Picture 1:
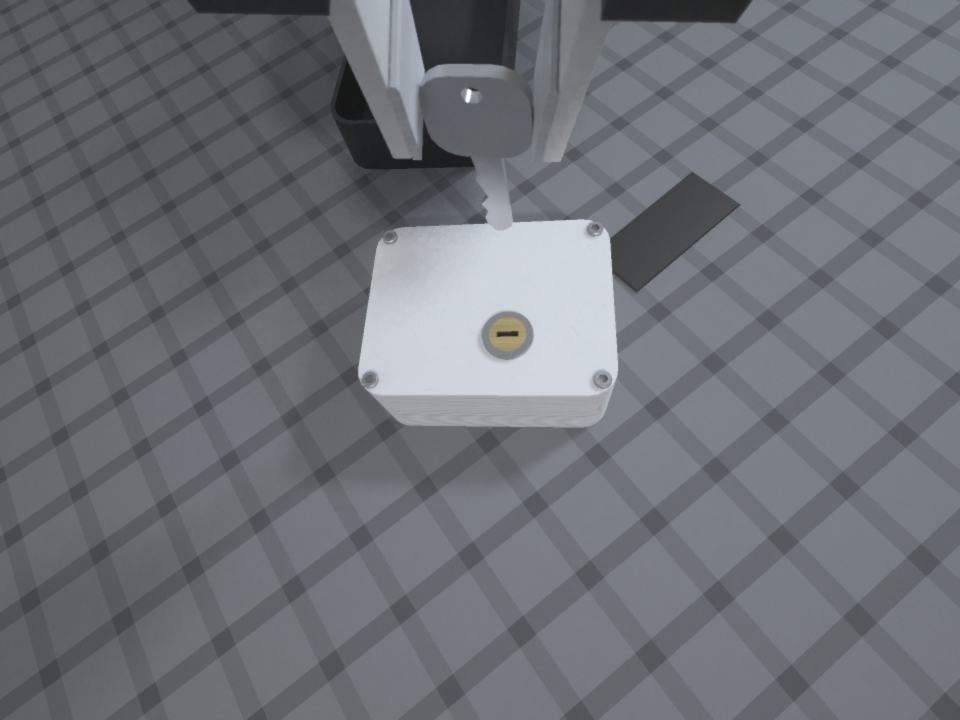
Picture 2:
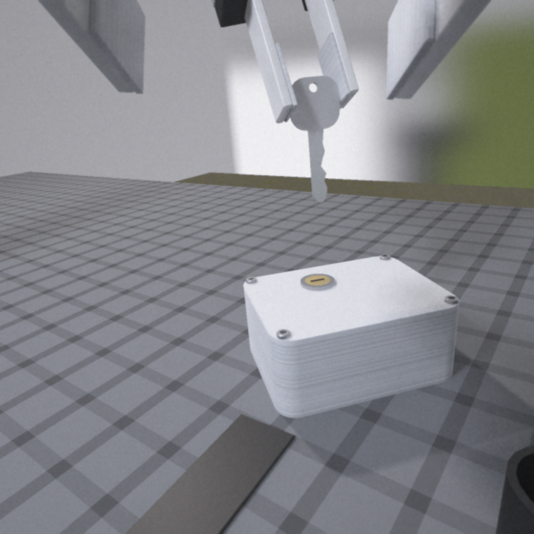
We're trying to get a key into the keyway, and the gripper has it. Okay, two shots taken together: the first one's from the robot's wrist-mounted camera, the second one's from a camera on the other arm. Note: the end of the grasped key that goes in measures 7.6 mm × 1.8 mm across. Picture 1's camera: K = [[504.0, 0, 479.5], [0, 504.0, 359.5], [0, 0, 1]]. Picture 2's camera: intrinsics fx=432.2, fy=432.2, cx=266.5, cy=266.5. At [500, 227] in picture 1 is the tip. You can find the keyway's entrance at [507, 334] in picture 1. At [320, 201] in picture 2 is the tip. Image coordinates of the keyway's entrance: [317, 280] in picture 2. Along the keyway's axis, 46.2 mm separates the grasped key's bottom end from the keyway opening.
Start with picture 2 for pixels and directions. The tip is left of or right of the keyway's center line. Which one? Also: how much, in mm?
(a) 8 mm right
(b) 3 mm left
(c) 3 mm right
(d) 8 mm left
c

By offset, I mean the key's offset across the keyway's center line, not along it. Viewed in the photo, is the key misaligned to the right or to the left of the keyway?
Right

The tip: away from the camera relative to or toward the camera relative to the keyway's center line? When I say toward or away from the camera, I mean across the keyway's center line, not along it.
Toward

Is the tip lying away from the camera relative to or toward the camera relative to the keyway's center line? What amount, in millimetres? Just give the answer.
Toward, 12 mm

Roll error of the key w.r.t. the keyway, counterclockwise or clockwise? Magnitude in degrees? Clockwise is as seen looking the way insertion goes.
Clockwise, 8°

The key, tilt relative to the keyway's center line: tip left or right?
Right

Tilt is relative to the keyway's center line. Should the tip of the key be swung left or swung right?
It should be swung left.

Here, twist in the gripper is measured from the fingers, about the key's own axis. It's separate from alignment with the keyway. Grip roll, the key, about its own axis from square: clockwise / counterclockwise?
Clockwise

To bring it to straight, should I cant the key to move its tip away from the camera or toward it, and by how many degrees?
Tip away from the camera, 7°

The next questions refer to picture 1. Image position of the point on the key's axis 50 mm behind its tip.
[473, 95]

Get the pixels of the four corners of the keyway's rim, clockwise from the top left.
[496, 331], [518, 331], [518, 336], [496, 336]

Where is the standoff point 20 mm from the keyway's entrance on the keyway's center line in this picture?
[502, 307]

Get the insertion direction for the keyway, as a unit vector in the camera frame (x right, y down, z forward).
[0.13, 0.39, 0.91]

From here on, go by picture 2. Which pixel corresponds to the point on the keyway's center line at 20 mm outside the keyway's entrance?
[316, 245]

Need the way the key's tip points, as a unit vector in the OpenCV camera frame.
[0.10, 0.96, 0.25]

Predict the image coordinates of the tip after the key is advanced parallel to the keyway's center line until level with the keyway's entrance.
[323, 289]

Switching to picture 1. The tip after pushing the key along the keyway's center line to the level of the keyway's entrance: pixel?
[511, 305]

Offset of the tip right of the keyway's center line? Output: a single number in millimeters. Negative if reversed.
+3

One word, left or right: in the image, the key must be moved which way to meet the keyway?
left
